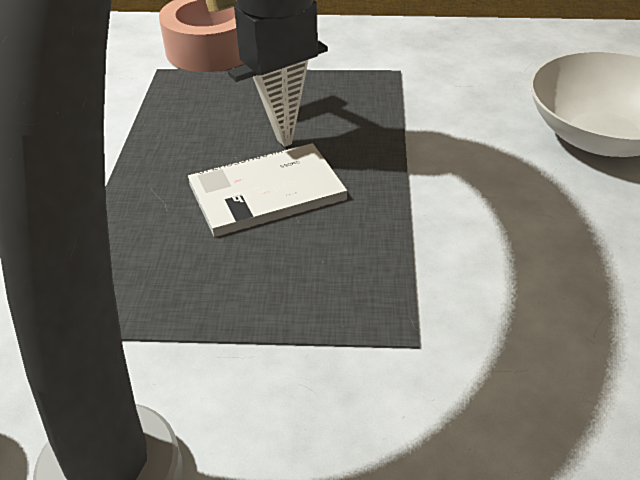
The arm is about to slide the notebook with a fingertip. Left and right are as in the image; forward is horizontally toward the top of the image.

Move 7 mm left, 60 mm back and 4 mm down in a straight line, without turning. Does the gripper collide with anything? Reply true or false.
true
